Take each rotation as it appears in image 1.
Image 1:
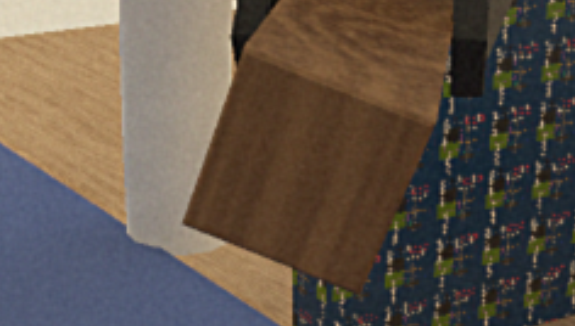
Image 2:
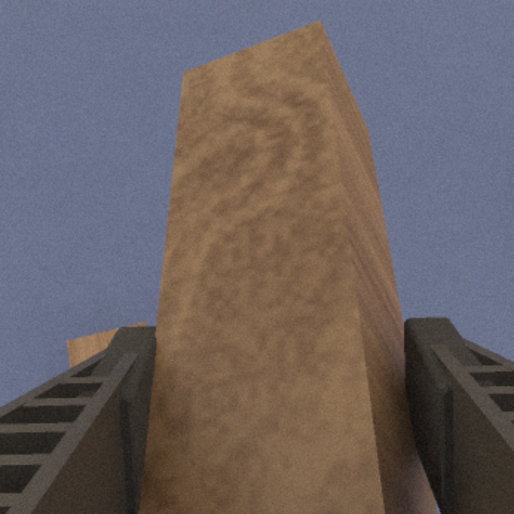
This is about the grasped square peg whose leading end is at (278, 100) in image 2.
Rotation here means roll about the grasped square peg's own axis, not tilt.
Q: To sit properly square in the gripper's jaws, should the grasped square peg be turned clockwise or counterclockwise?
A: counterclockwise

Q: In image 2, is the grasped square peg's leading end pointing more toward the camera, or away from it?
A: away
